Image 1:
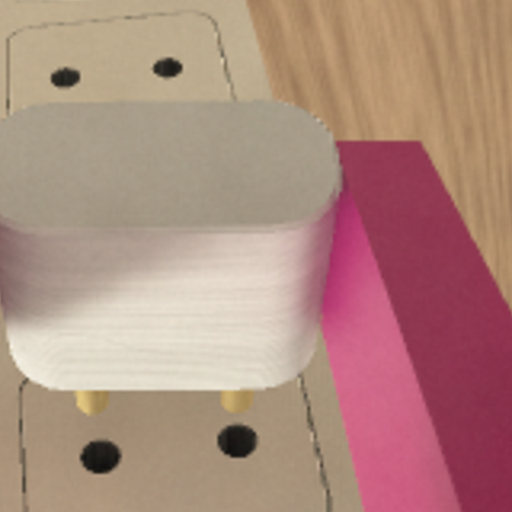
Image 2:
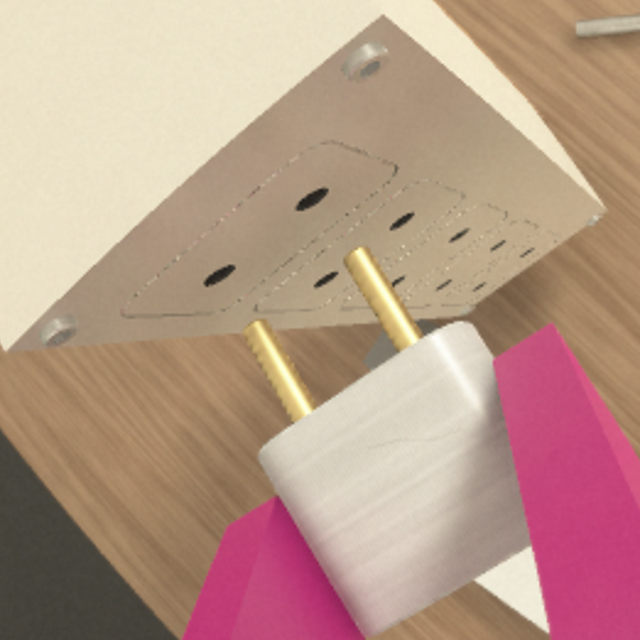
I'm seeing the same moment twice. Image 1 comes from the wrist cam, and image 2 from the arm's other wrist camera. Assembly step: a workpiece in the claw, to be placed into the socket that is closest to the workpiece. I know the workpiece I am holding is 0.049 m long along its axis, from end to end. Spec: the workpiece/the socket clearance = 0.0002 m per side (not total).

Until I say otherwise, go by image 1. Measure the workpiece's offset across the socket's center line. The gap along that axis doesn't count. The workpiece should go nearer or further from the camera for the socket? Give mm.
Nearer, 1.9 mm.

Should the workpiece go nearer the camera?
Yes

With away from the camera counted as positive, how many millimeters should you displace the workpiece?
-1.9 mm

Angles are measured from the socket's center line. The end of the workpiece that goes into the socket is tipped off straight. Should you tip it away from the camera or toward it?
toward

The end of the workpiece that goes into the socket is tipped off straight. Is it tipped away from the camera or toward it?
away

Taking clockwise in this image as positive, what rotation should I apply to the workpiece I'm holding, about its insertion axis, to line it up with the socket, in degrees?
-7°

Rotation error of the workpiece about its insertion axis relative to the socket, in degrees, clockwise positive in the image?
+7

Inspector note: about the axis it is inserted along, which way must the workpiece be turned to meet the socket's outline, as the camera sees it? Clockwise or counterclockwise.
counterclockwise
